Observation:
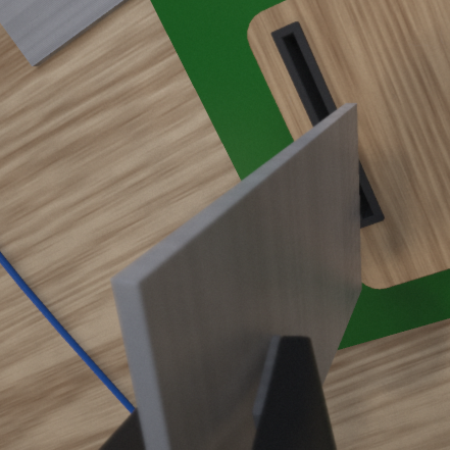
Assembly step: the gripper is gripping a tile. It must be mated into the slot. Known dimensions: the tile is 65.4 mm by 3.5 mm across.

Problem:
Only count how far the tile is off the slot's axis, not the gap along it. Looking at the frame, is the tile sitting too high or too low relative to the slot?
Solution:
Too low
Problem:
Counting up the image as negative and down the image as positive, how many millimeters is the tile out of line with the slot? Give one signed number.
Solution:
+21.8 mm
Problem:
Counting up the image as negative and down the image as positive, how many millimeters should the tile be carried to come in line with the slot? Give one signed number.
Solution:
-21.8 mm
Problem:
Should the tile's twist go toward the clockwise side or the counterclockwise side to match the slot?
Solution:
counterclockwise
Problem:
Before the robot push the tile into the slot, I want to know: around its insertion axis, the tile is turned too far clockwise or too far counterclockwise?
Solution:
Too far clockwise
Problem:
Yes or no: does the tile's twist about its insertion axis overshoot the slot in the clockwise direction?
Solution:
Yes
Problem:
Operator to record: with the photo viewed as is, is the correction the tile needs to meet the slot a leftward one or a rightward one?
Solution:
Leftward
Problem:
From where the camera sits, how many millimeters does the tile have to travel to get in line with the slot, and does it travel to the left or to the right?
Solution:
9.1 mm, to the left
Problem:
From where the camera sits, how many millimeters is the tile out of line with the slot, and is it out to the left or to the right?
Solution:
9.1 mm, to the right
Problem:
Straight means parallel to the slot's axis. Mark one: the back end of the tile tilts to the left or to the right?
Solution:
left
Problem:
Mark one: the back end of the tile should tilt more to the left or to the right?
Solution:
right
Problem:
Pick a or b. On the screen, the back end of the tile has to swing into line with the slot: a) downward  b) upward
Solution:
b
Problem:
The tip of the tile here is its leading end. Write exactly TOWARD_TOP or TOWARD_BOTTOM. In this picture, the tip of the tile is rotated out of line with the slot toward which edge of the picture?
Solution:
TOWARD_TOP
